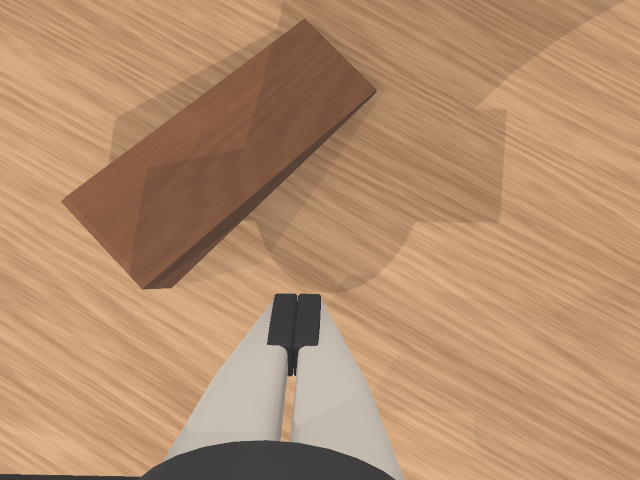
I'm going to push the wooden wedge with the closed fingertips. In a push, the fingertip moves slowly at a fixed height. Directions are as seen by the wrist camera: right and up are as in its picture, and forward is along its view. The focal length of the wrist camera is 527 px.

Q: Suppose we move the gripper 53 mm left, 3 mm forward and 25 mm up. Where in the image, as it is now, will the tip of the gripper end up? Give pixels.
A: [129, 226]

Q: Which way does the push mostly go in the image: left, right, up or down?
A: left

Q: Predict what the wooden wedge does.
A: It slides, and turns clockwise by about 30° (seen from above).

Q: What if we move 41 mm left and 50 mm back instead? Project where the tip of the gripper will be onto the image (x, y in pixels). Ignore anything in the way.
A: [93, 338]
